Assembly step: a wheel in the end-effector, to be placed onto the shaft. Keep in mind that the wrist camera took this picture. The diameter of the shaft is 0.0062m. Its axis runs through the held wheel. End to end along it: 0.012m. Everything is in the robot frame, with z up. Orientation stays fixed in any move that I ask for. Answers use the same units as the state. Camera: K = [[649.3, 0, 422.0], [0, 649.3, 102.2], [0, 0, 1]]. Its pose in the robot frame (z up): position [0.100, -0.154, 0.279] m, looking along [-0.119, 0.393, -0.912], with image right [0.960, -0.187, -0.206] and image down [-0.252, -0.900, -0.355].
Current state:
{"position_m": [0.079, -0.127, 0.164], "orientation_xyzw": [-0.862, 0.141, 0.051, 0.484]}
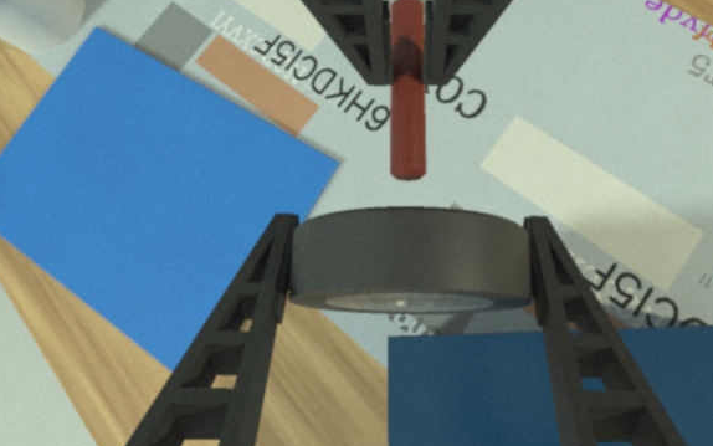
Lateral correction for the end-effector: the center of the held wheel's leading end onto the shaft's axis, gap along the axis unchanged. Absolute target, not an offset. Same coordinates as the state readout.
[0.080, -0.127, 0.172]

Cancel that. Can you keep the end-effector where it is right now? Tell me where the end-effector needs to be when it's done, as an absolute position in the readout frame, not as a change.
[0.079, -0.127, 0.164]

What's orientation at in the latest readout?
[-0.862, 0.141, 0.051, 0.484]
